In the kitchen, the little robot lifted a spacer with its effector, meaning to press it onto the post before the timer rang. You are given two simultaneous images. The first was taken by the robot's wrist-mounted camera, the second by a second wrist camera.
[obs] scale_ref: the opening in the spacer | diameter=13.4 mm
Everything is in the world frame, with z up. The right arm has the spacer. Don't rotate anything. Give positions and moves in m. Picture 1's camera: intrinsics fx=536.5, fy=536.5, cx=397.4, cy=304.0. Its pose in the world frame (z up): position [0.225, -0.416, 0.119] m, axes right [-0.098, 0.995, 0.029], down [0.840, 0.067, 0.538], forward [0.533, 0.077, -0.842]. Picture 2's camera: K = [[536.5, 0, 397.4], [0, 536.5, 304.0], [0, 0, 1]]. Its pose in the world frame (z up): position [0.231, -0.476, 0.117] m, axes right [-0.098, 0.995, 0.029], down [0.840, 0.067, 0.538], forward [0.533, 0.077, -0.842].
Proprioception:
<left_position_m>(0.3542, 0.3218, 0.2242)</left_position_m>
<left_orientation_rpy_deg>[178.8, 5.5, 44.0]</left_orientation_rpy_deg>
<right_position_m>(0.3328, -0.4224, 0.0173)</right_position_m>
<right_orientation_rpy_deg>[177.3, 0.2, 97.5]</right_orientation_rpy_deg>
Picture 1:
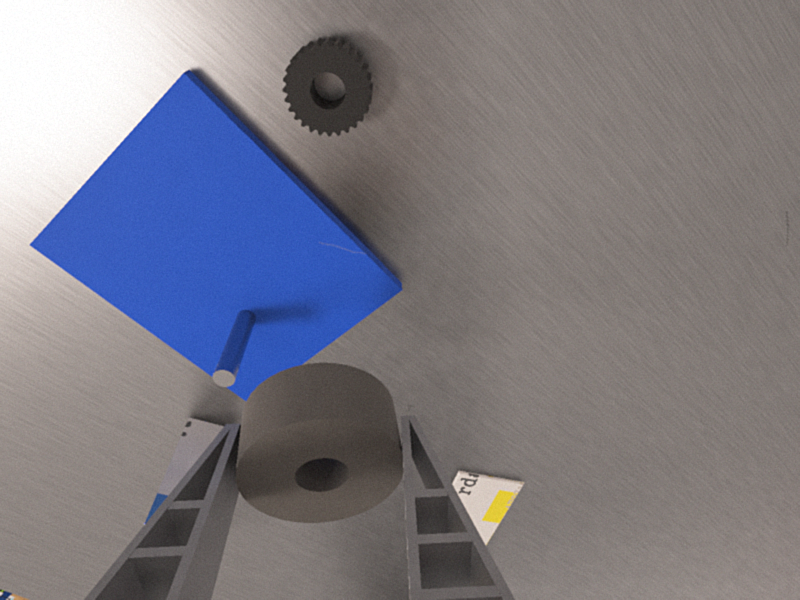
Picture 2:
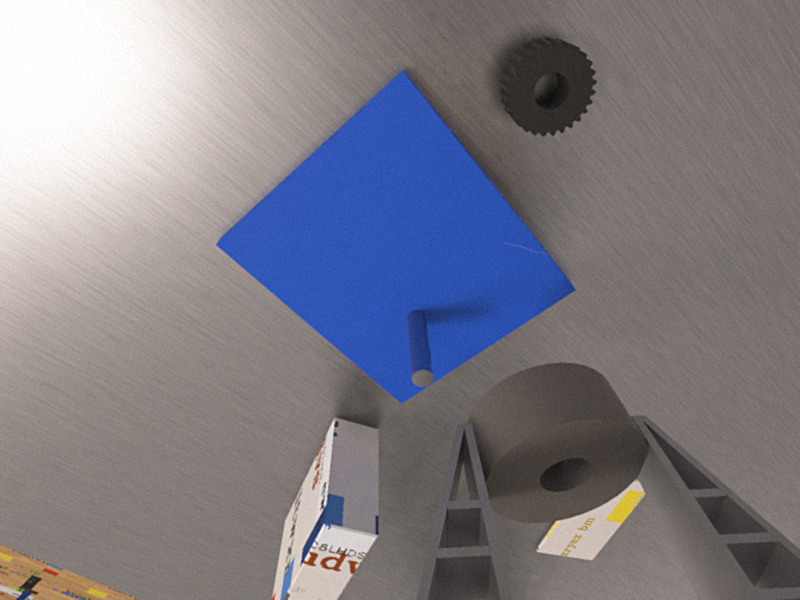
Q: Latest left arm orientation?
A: [178.8, 5.5, 44.0]
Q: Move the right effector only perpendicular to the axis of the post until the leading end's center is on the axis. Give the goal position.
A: (0.3367, -0.4529, 0.0173)
